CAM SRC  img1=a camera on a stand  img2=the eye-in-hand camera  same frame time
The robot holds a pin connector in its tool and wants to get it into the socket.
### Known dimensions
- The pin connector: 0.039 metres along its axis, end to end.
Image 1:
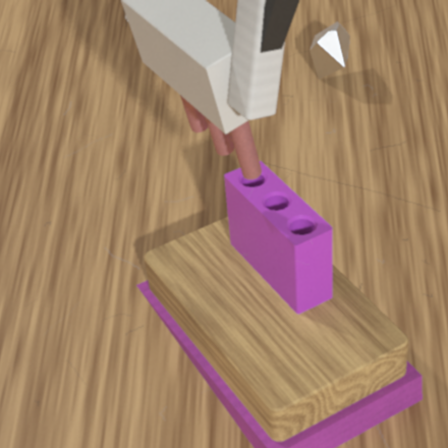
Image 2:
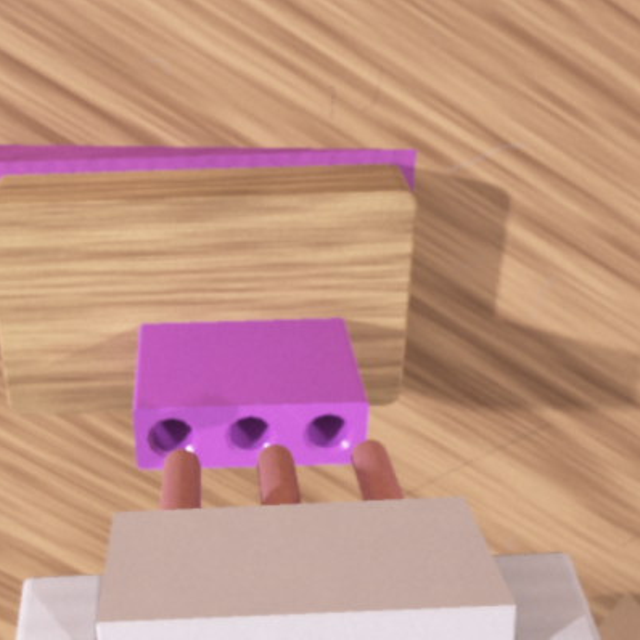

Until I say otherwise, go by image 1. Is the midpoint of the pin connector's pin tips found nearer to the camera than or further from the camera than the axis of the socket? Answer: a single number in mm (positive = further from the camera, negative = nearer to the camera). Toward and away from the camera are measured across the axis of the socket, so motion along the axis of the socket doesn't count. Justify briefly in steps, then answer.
Image 1: leading end at (225, 148), socket at (276, 200)
Image 2: leading end at (275, 460), socket at (250, 436)
Let g be the gap along the axis, d the offset away from image 1's camera, and s the offset to the right in image 1
s ≈ -12.1 mm
In image 1 it looks 13.4 mm out along the axis: 0.78 g + 0.63 d + 0.02 s = 13.4
In image 2 it looks 2.8 mm across the axis (right is positive): 0.83 d - 0.55 s = 2.8
Solving: g = 21.2 mm, d = -4.6 mm
So: -4.6

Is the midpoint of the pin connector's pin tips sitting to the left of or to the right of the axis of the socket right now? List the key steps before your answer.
Leading end at (225, 148), socket at (276, 200)
Gap along the axis ≈ 21.2 mm
Pushed straight in, it lands at (231, 215)
Its miss has a component of 46.1 px to the left
Scale that way ≈ 3.8 px/mm
Offset = 46.1 / 3.8 = 12.1 mm
So: left

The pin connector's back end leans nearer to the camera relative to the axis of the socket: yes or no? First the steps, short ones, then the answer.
If it were straight, the pin connector would be seen about 54° from end-on
It's seen about 49° from end-on
Its back end leans 54 - 49 = 5° nearer to the camera, so its leading end points further from the camera
So: yes

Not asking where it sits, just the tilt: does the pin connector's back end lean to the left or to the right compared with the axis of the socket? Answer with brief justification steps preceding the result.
Leading end at (225, 148)
30 mm back along its center line: (195, 50)
If it were straight, that would be at (215, 40)
The difference has a component of 20.1 px to the left
At about 4.45 px/mm, that's 20.1 / 4.45 = 4.5 mm
Its back end leans asin(4.5 / 30) = 9° that way, so its leading end points to the right
So: left

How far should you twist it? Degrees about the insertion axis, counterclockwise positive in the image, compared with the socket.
-2

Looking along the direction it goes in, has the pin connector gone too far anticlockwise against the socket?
Yes

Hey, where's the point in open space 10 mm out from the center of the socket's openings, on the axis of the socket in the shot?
(275, 170)

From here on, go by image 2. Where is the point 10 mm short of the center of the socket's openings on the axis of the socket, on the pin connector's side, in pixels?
(254, 479)

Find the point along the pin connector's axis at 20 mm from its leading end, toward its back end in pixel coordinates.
(288, 552)

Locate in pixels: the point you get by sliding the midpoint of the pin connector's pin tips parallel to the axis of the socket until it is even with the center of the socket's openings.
(263, 367)

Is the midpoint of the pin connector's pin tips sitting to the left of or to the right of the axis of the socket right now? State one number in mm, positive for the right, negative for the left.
+3.1

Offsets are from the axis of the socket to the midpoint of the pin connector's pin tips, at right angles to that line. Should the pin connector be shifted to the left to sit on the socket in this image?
Yes
